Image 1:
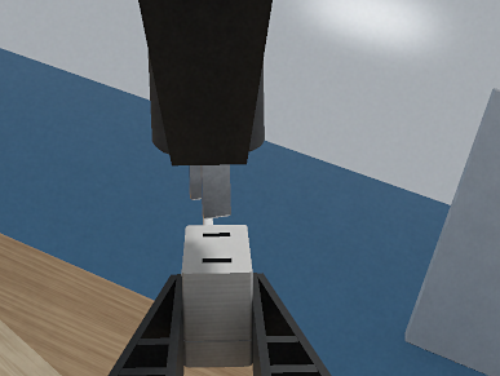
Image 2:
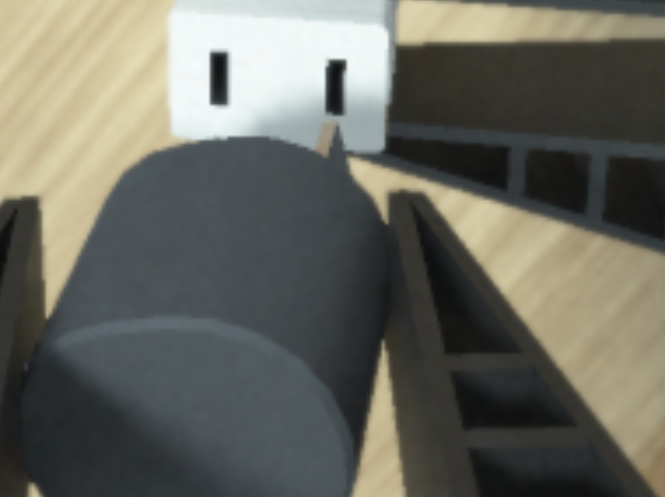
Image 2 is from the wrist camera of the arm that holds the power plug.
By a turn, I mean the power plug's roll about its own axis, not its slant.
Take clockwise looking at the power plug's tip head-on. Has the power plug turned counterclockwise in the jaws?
No
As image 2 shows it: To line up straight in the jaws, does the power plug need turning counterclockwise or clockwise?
Clockwise
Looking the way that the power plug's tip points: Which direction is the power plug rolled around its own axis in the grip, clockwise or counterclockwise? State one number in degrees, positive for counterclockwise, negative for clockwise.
15
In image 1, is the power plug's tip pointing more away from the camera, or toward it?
Away
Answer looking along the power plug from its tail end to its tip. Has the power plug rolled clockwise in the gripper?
No
